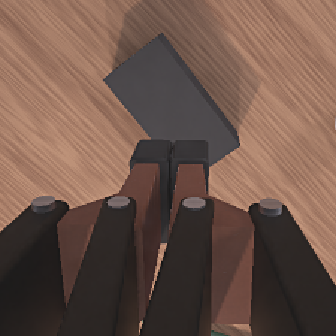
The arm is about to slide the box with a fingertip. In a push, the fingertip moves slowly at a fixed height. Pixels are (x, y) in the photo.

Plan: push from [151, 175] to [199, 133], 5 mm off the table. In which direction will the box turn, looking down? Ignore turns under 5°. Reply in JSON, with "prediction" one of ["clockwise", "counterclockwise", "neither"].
{"prediction": "counterclockwise"}
